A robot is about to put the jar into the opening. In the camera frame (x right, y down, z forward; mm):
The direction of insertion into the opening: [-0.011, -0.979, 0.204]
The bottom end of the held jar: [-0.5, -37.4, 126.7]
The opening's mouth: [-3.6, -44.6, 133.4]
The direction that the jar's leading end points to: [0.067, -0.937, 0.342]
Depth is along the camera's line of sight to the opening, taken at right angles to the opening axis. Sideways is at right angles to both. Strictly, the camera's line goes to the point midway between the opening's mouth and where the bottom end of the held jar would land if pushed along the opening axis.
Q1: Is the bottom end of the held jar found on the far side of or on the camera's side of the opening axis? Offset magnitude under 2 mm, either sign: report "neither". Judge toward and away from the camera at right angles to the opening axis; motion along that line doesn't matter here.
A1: Camera's side

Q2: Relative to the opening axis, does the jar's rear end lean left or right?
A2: Left

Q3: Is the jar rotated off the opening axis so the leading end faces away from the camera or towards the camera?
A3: Away

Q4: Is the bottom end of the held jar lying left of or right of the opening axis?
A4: Right
